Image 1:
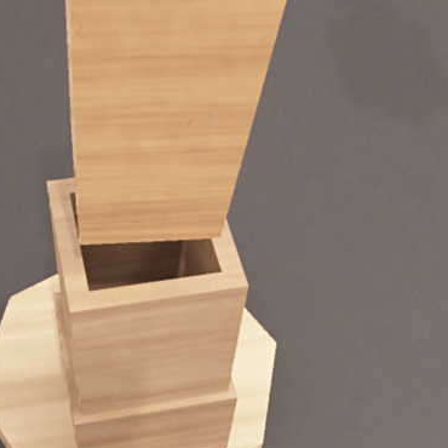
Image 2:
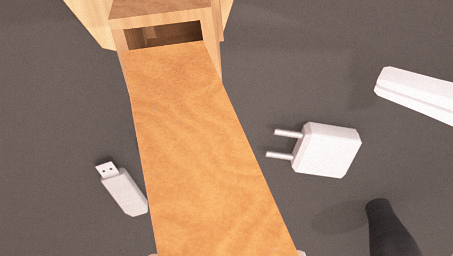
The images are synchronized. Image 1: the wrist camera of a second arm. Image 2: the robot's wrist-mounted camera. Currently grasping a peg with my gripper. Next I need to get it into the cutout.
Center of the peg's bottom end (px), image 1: (144, 181)
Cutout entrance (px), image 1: (143, 231)
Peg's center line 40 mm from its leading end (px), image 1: (158, 34)
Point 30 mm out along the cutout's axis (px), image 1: (144, 122)
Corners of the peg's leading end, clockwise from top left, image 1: (71, 127), (204, 122), (220, 237), (79, 244)
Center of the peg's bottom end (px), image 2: (166, 80)
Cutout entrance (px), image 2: (168, 57)
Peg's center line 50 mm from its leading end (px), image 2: (194, 173)
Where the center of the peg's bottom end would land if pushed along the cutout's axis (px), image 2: (168, 57)
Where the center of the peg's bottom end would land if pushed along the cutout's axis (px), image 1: (143, 231)
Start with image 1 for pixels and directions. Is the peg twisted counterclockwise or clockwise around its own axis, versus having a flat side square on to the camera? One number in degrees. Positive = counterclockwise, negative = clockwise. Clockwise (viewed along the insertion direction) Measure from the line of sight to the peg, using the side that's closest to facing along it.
+9.6
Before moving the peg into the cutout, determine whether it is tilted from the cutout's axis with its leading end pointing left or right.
Left
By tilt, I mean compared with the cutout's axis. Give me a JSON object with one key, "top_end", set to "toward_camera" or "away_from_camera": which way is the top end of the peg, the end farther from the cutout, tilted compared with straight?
{"top_end": "toward_camera"}
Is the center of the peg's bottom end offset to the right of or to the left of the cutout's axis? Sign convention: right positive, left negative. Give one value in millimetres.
0
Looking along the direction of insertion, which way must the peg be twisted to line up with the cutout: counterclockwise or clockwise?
counterclockwise
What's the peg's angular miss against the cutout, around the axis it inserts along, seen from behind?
5.5 degrees clockwise
